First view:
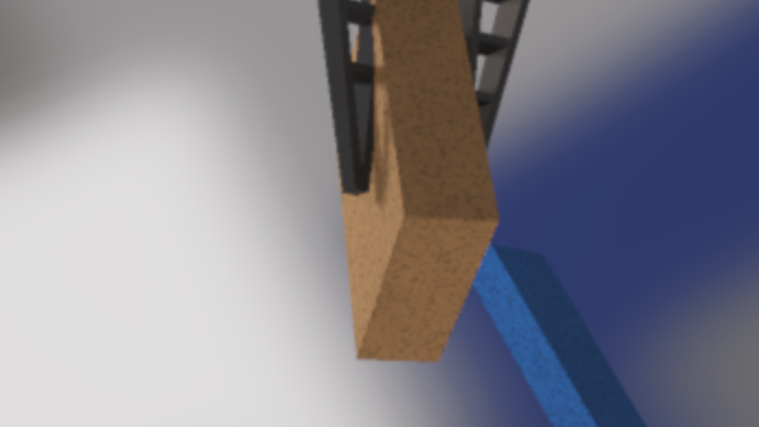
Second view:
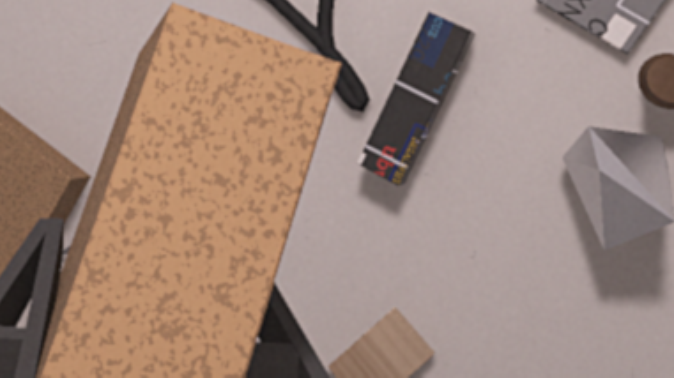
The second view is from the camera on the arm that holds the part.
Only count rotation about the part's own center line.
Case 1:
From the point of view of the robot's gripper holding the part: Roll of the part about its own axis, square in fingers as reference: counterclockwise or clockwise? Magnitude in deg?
17.3° clockwise
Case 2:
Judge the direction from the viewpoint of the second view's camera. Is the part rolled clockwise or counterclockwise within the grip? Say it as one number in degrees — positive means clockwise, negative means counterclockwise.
17.3
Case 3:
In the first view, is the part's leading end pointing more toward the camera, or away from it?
Toward
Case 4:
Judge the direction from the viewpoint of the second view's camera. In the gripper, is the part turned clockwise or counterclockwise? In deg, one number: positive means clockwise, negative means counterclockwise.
17.3
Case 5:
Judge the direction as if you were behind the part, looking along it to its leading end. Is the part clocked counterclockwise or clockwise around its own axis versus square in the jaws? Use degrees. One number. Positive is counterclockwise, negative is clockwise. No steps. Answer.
-17.3
